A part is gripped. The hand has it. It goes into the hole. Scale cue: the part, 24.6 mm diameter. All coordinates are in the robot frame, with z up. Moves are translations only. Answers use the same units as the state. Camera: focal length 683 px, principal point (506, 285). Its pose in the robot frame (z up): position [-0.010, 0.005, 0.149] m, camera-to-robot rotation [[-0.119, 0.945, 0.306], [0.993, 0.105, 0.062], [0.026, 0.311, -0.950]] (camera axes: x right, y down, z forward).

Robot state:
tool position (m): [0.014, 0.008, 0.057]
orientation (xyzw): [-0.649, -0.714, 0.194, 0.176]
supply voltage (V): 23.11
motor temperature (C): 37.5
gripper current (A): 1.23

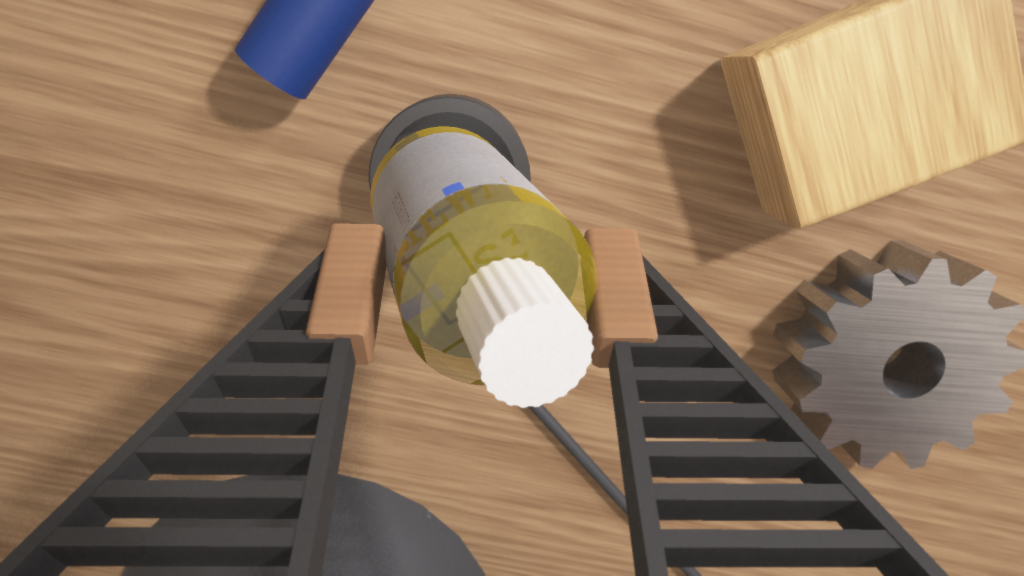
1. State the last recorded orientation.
[-0.649, -0.714, 0.194, 0.176]
